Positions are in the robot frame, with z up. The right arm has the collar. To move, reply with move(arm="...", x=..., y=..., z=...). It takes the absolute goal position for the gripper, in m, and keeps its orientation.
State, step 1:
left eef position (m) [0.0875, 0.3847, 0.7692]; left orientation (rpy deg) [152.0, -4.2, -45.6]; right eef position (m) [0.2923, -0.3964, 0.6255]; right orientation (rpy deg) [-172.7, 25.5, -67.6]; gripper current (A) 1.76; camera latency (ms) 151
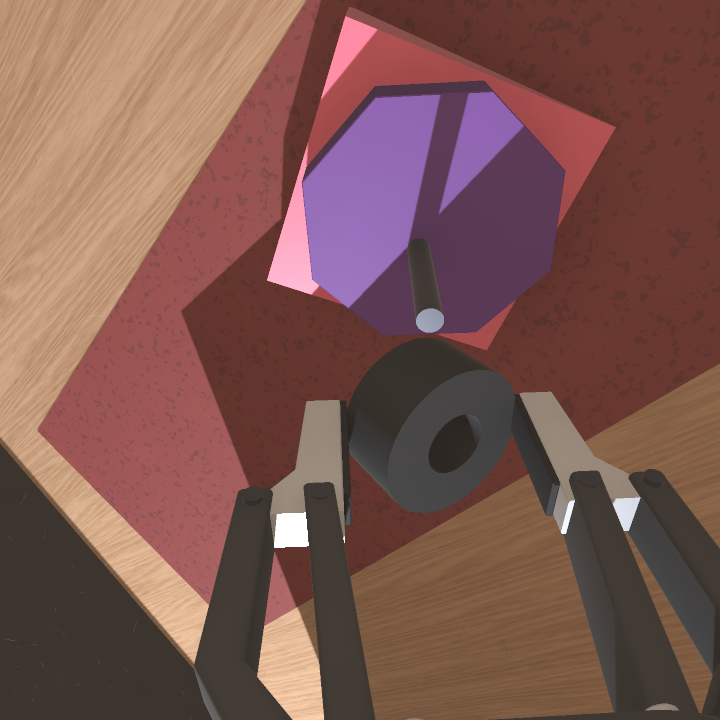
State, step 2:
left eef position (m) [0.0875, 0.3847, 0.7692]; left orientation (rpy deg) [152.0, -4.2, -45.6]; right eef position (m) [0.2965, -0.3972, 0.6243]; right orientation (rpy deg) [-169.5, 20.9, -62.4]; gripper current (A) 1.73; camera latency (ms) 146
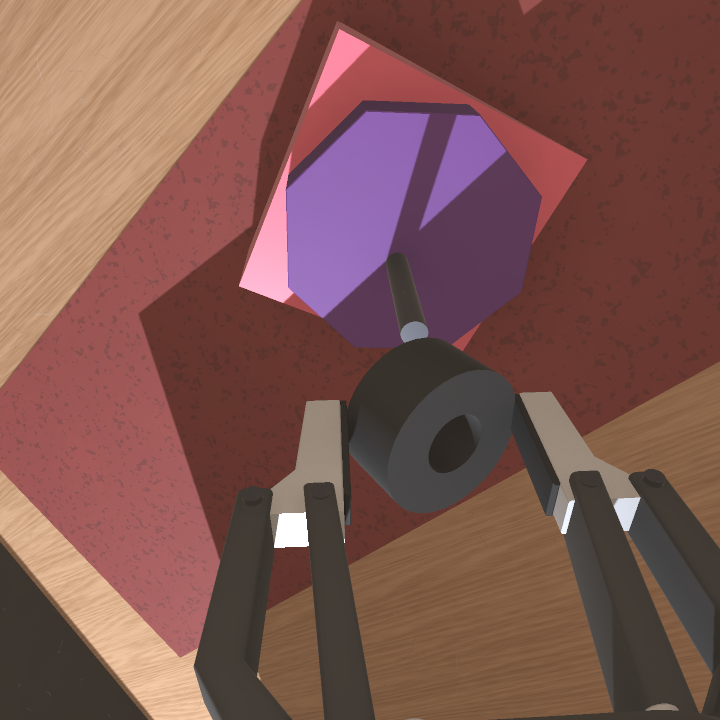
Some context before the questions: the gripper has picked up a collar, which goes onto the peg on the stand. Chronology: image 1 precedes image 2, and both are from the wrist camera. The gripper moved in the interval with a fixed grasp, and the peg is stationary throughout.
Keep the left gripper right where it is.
move(arm="left", x=0.0875, y=0.3847, z=0.7692)
